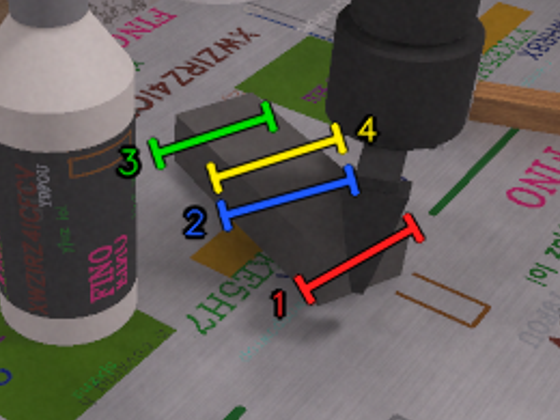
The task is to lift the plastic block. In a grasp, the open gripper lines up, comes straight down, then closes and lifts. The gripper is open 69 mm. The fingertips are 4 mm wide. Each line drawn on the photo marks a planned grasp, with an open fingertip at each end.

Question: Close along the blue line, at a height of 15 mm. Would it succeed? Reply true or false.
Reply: true
